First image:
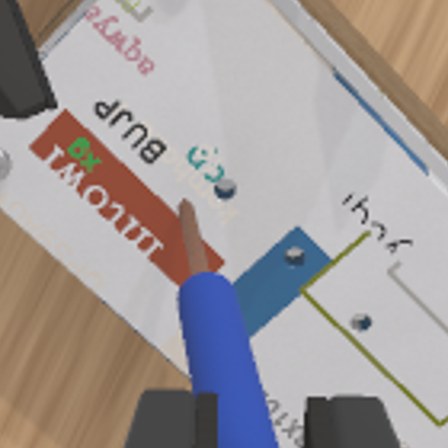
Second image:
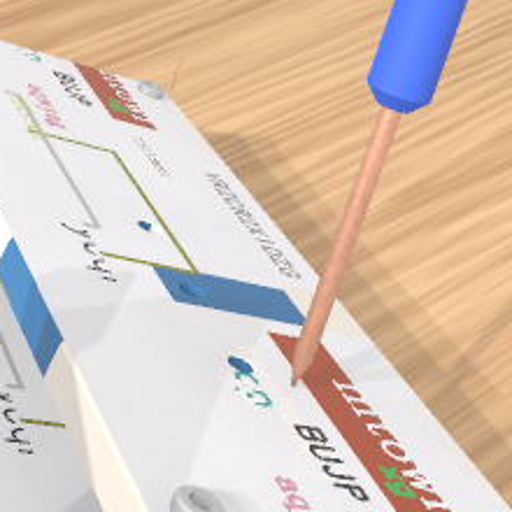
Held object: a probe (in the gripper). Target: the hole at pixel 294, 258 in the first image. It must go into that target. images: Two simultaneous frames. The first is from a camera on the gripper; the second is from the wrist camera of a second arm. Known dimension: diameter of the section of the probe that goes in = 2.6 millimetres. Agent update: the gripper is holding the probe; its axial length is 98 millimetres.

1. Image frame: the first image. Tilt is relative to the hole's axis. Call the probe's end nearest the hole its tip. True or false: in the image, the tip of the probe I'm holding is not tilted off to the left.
False
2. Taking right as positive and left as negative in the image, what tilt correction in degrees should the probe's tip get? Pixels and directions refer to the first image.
7°
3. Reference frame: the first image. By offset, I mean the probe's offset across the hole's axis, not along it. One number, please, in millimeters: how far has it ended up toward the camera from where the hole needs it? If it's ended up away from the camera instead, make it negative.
+10.3 mm
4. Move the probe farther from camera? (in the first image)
Yes
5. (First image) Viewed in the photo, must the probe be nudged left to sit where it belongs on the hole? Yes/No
No
